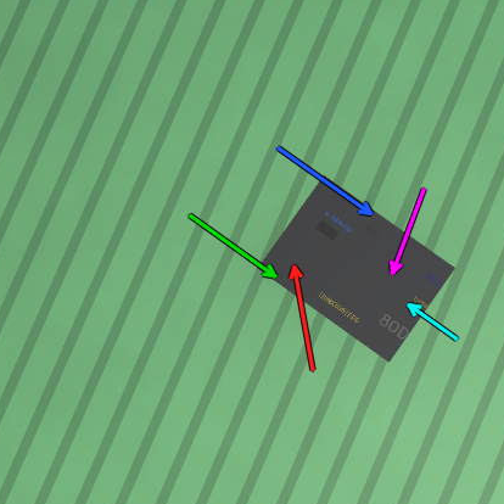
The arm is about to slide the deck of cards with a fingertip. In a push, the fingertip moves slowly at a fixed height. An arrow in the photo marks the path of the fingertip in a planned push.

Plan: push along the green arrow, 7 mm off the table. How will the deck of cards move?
It slides, and turns counterclockwise by about 15° (seen from above).

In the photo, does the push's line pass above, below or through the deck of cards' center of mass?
Below it

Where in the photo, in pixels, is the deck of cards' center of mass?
(356, 267)

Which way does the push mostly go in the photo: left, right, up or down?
right

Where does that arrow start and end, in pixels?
From (190, 215) to (274, 275)
